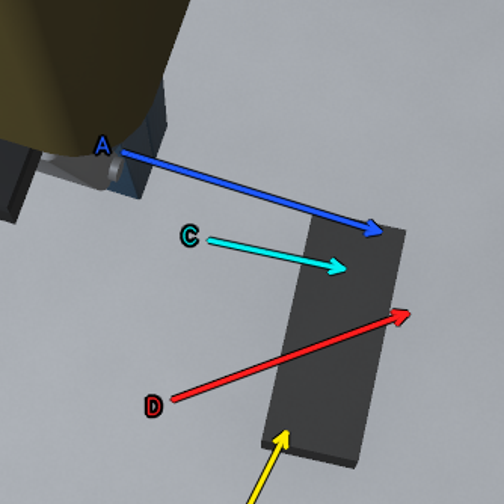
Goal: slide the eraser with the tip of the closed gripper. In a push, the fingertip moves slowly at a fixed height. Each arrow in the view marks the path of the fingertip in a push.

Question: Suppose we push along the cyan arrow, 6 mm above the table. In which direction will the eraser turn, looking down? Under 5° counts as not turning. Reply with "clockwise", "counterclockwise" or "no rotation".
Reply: clockwise
